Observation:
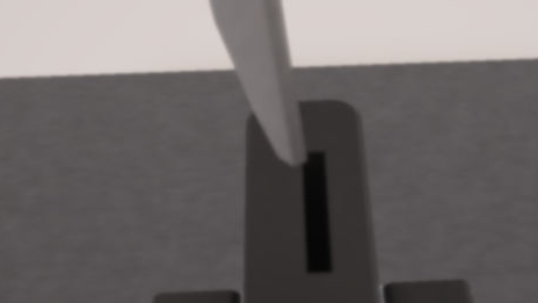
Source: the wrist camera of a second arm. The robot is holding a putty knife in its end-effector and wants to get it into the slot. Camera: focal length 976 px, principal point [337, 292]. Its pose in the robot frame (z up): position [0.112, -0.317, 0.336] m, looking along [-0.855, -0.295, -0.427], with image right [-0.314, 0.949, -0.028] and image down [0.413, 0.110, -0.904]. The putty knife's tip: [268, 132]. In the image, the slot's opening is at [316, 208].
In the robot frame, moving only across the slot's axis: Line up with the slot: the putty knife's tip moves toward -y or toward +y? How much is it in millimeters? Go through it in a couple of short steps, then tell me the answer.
Move to the right ≈ 4.6 mm, along [-0.37, 0.93, 0.01]
Move further from the camera ≈ -0.3 mm, along [-0.85, -0.34, 0.40]
y: 4.6 × 0.93 + -0.3 × -0.34 = 4.4 mm
Final answer: 4.4 mm +y
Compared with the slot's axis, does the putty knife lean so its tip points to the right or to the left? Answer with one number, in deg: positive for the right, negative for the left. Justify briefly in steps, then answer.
Tip at [268, 132]
10 mm back along its center line: [256, 77]
If it were straight, that would be at [262, 49]
The difference has a component of 6.5 px to the left
At about 10.67 px/mm, that's 6.5 / 10.67 = 0.6 mm
Its rear end leans asin(0.6 / 10) = 3° that way, so its tip points to the right
Final answer: 3
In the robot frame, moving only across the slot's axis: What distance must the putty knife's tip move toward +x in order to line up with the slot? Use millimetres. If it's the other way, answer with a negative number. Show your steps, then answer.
Move to the right ≈ 4.6 mm, along [-0.37, 0.93, 0.01]
Move further from the camera ≈ -0.3 mm, along [-0.85, -0.34, 0.40]
x: 4.6 × -0.37 + -0.3 × -0.85 = -1.4 mm
Final answer: -1.4
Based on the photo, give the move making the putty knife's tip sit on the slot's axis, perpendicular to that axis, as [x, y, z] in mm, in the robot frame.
[-1.5, 4.3, -0.1]
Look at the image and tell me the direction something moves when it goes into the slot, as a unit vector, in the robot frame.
[-0.37, -0.14, -0.92]
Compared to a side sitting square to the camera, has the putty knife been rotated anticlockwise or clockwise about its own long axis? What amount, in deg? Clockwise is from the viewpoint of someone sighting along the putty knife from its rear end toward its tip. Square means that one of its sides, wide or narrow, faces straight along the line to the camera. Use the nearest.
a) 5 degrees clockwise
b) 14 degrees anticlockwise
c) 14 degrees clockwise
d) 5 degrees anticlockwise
b
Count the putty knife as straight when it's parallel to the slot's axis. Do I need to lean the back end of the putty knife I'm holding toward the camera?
No.
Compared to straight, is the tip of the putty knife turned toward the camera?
No
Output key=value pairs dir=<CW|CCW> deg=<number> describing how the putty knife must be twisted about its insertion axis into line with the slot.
dir=CW deg=23
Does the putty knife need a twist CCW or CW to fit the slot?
It needs a 23° twist CW.
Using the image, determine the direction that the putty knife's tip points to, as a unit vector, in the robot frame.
[-0.67, -0.19, -0.72]
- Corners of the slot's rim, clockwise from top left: [301, 152], [324, 151], [333, 272], [306, 273]
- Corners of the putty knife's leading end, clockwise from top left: [253, 111], [259, 108], [284, 154], [278, 156]
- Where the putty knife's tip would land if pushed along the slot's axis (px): [275, 209]
